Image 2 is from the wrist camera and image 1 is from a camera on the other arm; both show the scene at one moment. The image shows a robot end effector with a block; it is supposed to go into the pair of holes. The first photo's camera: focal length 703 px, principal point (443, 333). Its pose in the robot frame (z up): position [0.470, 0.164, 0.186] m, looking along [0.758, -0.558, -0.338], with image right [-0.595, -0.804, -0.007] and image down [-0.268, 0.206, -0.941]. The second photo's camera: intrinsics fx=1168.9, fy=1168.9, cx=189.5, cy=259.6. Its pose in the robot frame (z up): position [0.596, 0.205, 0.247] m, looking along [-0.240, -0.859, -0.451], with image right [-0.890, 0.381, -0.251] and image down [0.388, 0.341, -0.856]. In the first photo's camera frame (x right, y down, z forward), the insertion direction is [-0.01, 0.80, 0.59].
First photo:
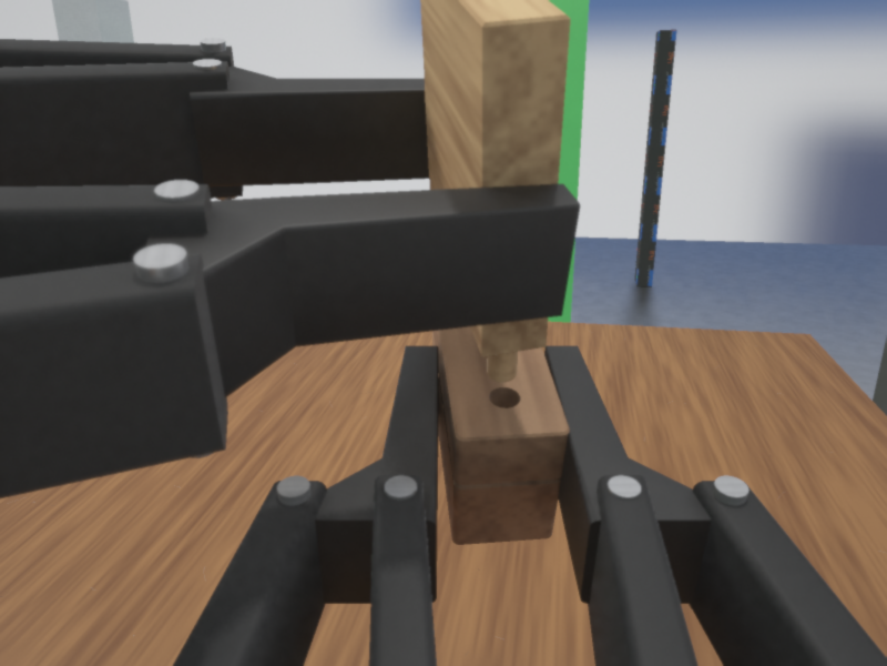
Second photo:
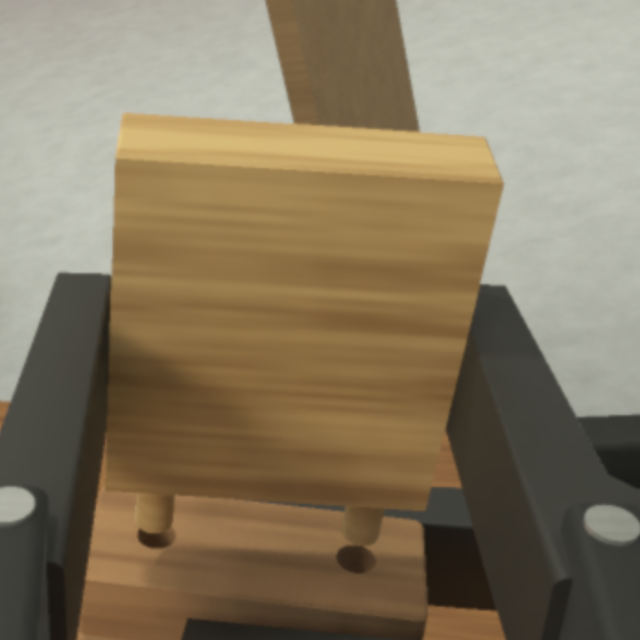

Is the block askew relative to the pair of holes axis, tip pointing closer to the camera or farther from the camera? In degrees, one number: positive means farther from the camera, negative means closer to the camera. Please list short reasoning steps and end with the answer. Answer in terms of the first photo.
If it were straight, the block would be seen about 54° from end-on
It's seen about 52° from end-on
Its rear end leans 54 - 52 = 2° closer to the camera, so its tip points farther from the camera
Answer: 2
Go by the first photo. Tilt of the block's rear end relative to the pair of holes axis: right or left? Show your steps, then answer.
Tip at (481, 325)
50 mm back along its center line: (482, 42)
If it were straight, that would be at (498, 39)
The difference has a component of 15.6 px left
At about 7.14 px/mm, that's 15.6 / 7.14 = 2.2 mm
Its rear end leans asin(2.2 / 50) = 3° that way, so its tip points right
Answer: left
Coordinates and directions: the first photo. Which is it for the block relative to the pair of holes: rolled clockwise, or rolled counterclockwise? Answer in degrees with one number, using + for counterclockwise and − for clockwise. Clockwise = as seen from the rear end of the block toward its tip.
6
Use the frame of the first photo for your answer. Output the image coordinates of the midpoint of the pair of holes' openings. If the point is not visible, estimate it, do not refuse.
(492, 348)
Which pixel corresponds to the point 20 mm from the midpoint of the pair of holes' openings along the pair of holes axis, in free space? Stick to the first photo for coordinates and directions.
(499, 256)
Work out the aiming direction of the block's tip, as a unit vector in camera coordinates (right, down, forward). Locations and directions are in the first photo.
[0.03, 0.78, 0.62]
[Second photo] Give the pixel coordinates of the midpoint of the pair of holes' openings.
(255, 546)
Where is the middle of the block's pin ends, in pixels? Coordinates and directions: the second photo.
(257, 528)
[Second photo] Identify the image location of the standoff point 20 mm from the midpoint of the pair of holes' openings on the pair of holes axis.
(265, 432)
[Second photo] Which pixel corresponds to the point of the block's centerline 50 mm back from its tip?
(299, 209)
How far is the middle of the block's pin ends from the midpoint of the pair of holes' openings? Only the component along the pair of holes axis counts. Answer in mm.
5.5 mm
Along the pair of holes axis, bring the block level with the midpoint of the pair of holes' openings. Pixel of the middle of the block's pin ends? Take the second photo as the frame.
(254, 558)
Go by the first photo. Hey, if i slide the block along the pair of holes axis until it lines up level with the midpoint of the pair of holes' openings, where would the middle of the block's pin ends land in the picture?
(480, 349)
